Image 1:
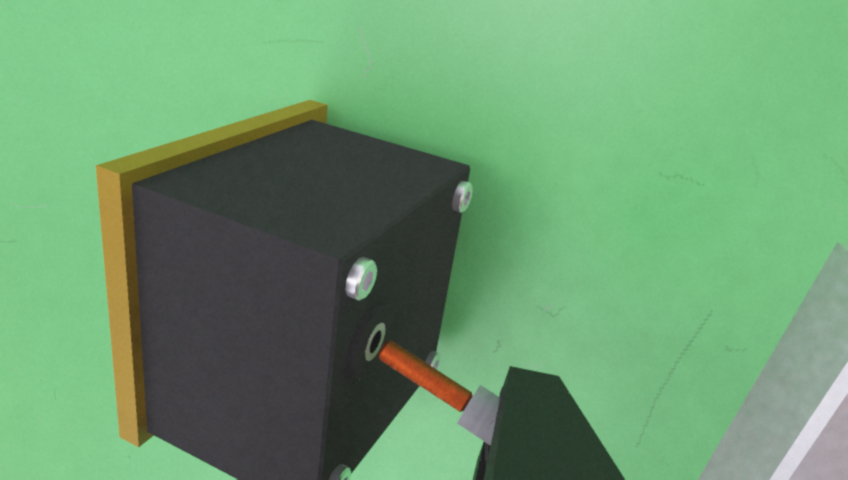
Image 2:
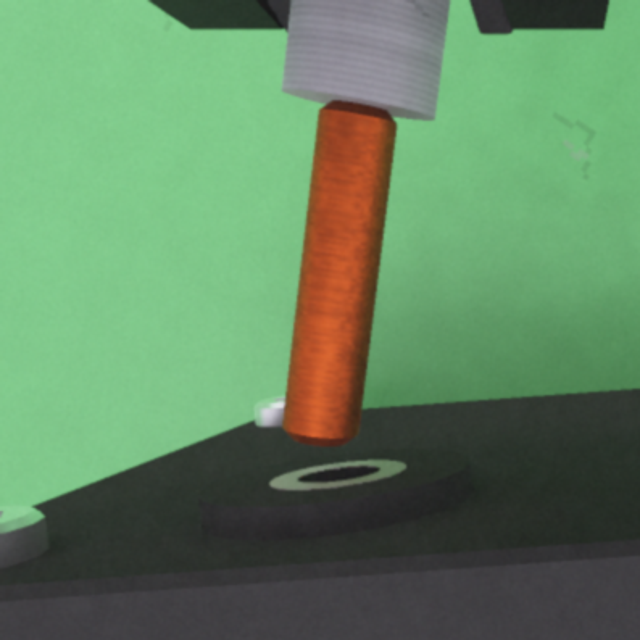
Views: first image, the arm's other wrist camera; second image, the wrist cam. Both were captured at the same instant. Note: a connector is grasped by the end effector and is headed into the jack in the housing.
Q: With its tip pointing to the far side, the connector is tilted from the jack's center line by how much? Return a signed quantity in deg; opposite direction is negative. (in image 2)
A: +5

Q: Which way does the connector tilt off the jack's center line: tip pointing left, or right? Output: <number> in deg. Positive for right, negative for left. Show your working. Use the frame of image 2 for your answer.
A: Tip at [319, 440]
20 mm back along its center line: [364, 66]
If it were straight, that would be at [275, 62]
The difference has a component of 87.8 px right
At about 20.18 px/mm, that's 87.8 / 20.18 = 4.4 mm
Its tail end leans asin(4.4 / 20) = 13° that way, so its tip points left
Answer: -13

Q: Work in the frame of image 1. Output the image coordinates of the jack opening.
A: [375, 341]

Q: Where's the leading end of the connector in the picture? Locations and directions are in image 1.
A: [382, 348]

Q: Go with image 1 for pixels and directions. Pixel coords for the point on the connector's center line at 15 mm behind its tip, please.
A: [453, 394]

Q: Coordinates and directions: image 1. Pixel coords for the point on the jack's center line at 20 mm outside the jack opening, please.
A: [476, 382]

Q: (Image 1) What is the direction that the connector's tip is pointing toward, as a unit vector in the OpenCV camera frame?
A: [-0.84, -0.50, 0.21]

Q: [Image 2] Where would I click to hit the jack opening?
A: [339, 474]

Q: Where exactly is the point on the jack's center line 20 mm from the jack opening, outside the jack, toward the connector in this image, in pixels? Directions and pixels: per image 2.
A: [297, 109]

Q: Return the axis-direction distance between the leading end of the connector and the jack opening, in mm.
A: 2.2

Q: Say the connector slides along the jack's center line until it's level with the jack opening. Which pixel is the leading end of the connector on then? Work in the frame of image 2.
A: [324, 480]

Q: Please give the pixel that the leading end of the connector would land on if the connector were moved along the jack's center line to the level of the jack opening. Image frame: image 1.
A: [371, 343]
